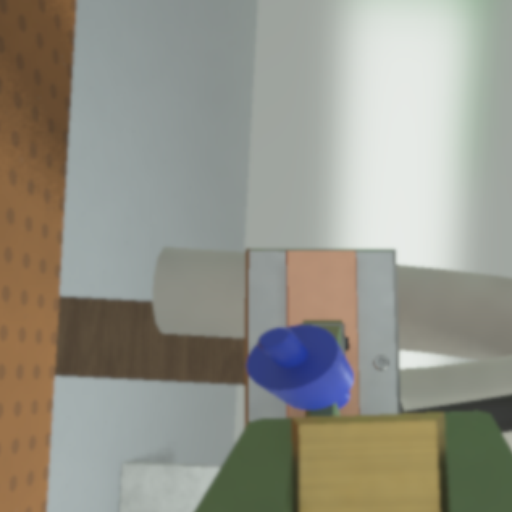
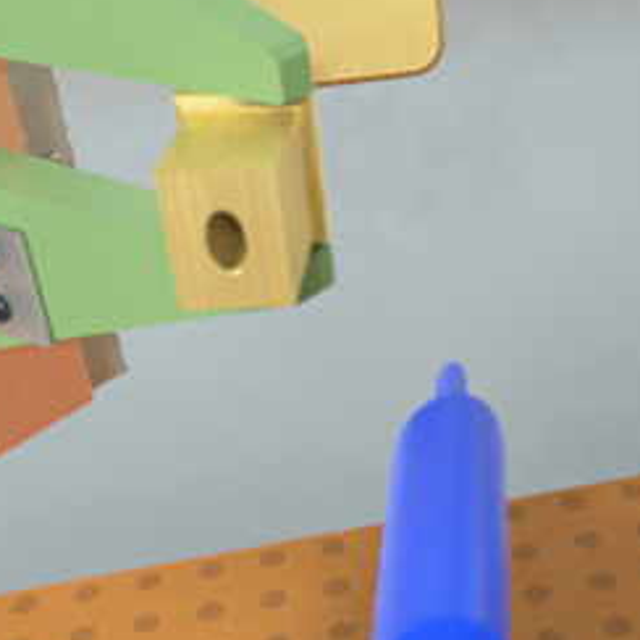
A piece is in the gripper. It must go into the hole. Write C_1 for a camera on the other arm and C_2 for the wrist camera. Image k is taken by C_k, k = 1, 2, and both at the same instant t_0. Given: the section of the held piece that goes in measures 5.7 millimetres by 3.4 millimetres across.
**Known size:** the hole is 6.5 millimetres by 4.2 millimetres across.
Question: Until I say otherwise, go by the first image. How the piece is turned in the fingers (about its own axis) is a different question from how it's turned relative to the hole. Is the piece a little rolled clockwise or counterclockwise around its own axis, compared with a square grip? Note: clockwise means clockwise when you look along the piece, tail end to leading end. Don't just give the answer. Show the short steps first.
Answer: Across its leading end, its midline runs from (259, 341) to (287, 332)
Square in the fingers, that would run from (259, 337) to (288, 336)
So it's rolled about 16° clockwise
Final answer: clockwise
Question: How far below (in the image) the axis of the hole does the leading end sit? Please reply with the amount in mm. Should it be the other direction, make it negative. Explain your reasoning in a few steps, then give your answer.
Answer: Leading end at (273, 337), hole at (379, 483)
Gap along the axis ≈ 1.5 mm
Pushed straight in, it lands at (271, 335)
Its miss has a component of 148.4 px up in the image
Scale that way ≈ 6.86 px/mm
Offset = 148.4 / 6.86 = 21.6 mm
Final answer: -21.6
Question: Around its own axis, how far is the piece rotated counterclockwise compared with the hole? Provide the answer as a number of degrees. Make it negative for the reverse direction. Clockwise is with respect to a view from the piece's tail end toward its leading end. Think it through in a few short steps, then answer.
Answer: Across its leading end, its midline runs from (259, 341) to (287, 332)
Matched to the hole, that would run from (259, 337) to (288, 336)
So it's rolled about 16° clockwise
Final answer: -16
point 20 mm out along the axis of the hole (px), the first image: (385, 484)
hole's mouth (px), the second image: (226, 242)
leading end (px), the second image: (450, 379)
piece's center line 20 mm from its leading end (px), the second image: (446, 482)
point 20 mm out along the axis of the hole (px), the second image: (190, 333)
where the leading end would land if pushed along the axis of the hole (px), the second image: (450, 372)
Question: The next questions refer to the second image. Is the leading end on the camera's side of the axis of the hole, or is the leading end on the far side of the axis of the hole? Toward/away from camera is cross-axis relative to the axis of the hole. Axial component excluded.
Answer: far side
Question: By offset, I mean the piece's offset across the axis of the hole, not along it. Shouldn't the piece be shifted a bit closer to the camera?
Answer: Yes
